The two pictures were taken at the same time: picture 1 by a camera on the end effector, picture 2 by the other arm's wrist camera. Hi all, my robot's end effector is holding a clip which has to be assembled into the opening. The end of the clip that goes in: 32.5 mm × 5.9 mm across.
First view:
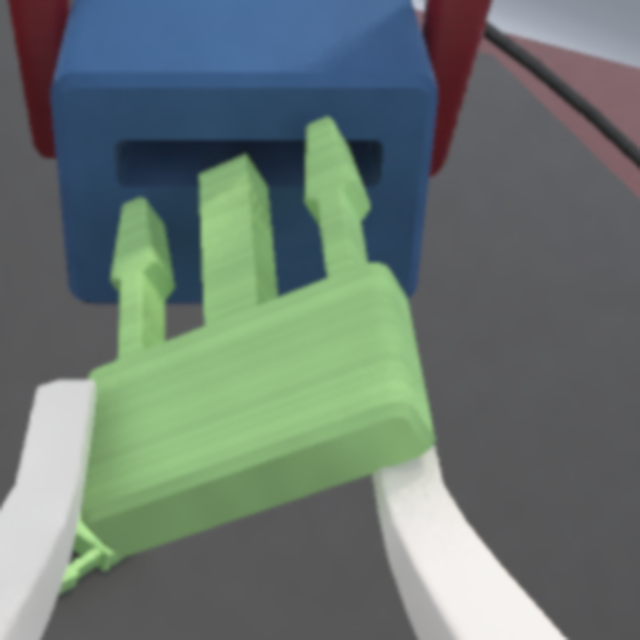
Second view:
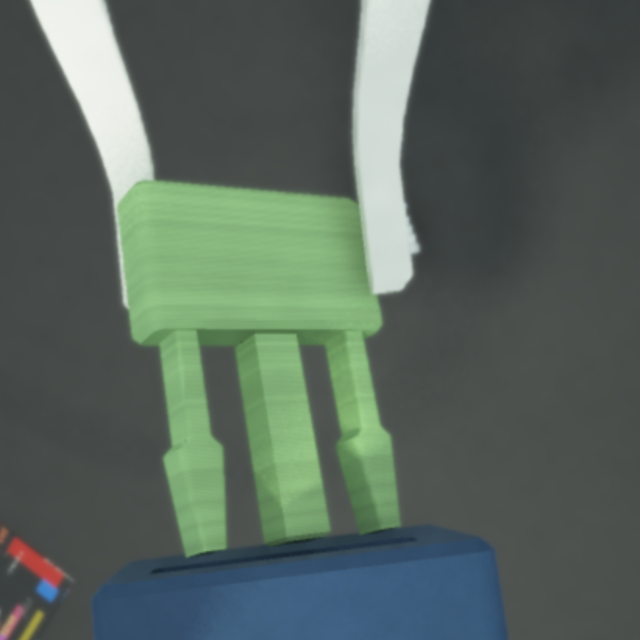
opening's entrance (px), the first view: (248, 163)
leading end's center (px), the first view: (233, 178)
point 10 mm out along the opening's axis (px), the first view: (249, 206)
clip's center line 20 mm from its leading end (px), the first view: (240, 289)
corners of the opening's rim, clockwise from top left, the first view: (113, 139), (384, 139), (380, 187), (116, 187)
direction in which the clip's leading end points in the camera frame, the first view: [-0.04, -0.69, 0.72]
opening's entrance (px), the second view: (284, 554)
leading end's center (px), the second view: (298, 541)
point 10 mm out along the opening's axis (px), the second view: (275, 474)
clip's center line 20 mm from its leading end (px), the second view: (273, 390)
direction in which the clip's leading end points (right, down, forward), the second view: [0.16, 0.94, -0.31]
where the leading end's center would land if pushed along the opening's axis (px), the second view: (299, 552)
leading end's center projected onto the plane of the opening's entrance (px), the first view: (233, 172)
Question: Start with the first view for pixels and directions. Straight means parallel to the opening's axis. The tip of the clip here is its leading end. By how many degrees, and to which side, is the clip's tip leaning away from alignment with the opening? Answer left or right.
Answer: 2 degrees, left
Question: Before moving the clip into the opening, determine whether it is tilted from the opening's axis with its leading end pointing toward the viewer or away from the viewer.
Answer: toward
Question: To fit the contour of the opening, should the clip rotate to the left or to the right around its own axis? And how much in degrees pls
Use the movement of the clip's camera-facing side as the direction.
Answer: right, 27 degrees
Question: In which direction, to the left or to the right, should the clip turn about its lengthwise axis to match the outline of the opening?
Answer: right
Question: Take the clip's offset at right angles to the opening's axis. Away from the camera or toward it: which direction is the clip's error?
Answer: Away from the camera.
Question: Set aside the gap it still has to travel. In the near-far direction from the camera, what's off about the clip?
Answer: It's too far from the camera.
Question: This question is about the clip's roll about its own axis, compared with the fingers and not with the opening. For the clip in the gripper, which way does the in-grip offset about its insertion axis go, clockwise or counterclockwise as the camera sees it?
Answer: counterclockwise
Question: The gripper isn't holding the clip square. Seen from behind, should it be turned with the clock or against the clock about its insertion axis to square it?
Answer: It should be turned with the clock.
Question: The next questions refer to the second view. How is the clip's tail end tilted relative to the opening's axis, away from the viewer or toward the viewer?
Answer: away
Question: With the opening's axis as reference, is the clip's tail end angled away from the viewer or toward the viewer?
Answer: away
